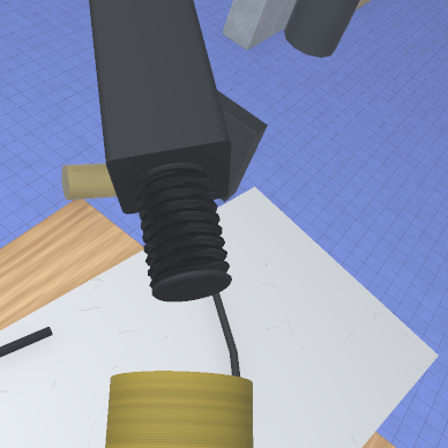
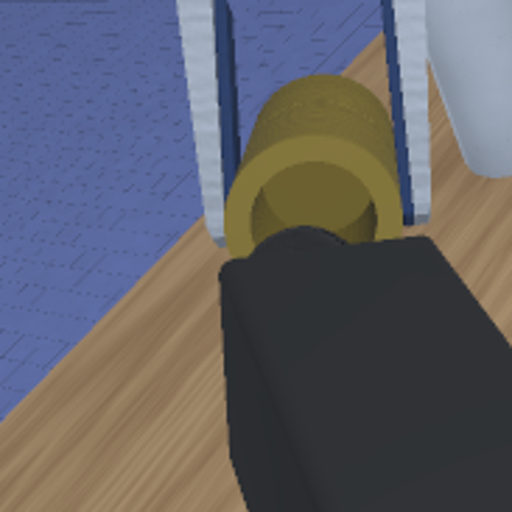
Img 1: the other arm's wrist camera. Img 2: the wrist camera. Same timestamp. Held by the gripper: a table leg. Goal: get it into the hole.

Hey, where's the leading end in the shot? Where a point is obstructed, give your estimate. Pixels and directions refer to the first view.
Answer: (192, 289)
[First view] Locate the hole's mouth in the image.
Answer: (181, 381)
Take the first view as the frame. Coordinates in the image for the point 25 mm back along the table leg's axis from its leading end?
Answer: (171, 174)
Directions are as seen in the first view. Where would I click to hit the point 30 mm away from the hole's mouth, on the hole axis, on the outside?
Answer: (187, 222)
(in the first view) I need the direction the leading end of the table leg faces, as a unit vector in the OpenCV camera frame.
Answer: [0.17, 0.93, -0.34]
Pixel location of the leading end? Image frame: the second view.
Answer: (299, 283)
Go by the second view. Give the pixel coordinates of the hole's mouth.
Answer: (313, 222)
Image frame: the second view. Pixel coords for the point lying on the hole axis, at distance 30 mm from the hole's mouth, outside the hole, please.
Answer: (305, 294)
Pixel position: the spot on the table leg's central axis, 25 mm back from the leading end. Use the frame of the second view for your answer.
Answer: (336, 354)
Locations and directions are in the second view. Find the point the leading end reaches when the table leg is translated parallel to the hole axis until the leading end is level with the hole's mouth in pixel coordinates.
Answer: (305, 242)
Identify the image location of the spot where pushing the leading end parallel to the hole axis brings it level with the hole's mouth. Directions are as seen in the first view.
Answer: (189, 383)
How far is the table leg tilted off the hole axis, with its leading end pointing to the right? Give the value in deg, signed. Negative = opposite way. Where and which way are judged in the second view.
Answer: -11
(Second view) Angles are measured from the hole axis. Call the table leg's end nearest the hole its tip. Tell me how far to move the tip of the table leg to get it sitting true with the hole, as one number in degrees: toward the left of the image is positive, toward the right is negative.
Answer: -11°
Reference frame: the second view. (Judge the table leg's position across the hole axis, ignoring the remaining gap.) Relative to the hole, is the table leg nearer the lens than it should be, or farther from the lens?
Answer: Farther
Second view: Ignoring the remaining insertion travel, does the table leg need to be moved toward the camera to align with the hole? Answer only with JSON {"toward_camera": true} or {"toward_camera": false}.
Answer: {"toward_camera": true}
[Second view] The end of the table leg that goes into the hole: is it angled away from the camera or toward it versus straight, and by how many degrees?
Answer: Away from the camera, 2°
